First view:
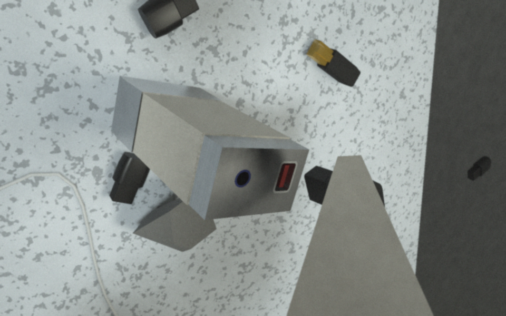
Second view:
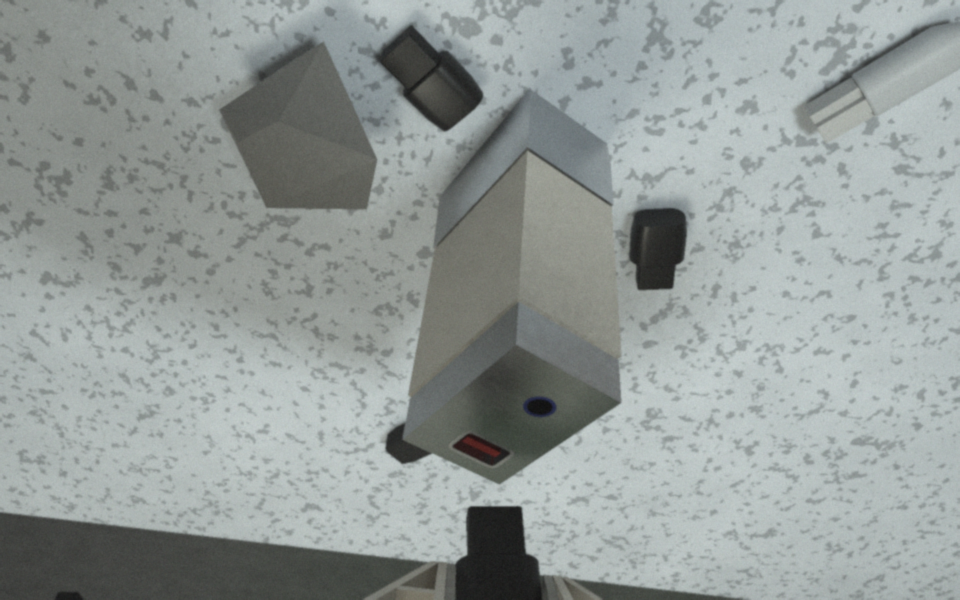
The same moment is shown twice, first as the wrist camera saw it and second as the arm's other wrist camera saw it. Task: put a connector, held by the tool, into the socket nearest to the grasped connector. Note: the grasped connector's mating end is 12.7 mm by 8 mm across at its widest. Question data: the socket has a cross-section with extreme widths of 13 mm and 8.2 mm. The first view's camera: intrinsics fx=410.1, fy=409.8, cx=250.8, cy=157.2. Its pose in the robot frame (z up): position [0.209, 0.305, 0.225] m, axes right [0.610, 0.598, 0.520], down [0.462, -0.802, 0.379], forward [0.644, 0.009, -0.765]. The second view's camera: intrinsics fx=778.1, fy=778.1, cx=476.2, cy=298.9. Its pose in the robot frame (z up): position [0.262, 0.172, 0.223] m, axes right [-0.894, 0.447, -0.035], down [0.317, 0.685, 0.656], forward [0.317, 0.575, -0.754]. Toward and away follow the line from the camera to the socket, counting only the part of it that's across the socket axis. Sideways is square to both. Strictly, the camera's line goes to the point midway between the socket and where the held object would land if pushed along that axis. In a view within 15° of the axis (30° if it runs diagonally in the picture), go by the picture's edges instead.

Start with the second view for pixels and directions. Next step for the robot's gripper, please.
Tilt the connector's rear end 7° to the left and 5° toward the viewer, pivoting on its tip. Turn it 30° clockwise, as seen from its rear end. Shift the connector 4 mm to the left and 2 mm toward the viewer. Then push it straight in.
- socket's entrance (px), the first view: (285, 177)
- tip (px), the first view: (313, 182)
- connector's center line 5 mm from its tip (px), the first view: (322, 186)
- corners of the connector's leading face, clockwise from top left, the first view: (303, 174), (316, 164), (322, 190), (309, 201)
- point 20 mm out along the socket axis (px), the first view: (318, 198)
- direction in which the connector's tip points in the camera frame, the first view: [-0.62, -0.23, 0.75]
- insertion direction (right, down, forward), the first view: [-0.58, -0.38, 0.72]
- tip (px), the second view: (493, 512)
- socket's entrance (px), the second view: (481, 449)
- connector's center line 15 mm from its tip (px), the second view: (497, 576)
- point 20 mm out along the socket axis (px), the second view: (474, 523)
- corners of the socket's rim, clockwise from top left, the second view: (450, 446), (469, 431), (512, 452), (492, 466)
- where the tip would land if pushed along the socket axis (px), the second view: (497, 456)
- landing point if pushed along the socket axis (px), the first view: (287, 167)
